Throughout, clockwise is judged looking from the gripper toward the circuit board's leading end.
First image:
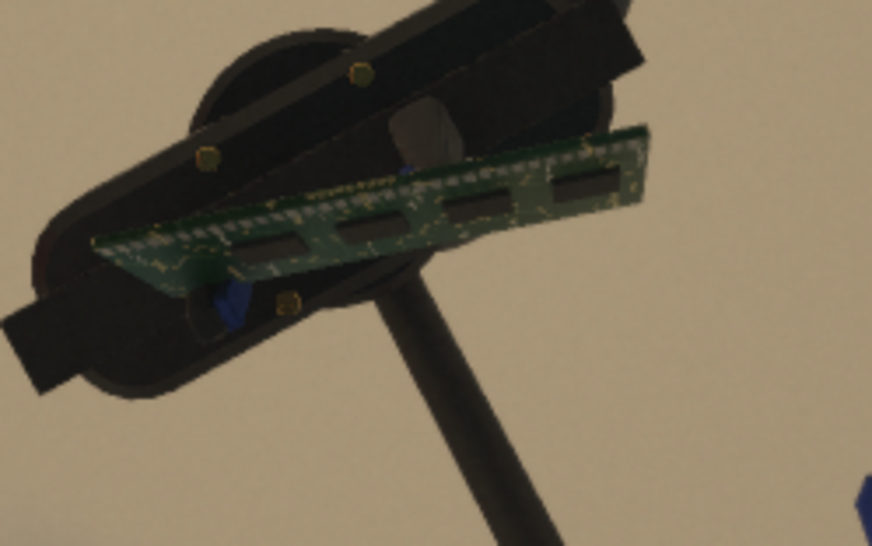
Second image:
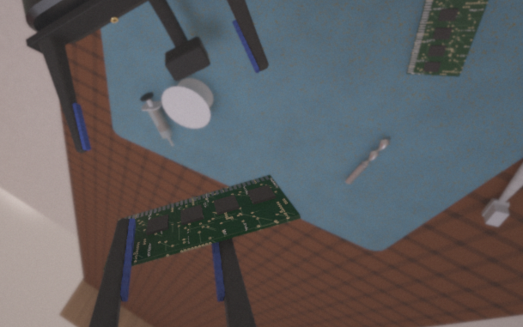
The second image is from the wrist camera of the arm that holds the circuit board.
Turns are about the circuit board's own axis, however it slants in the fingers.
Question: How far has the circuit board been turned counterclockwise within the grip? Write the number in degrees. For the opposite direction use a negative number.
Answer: 18
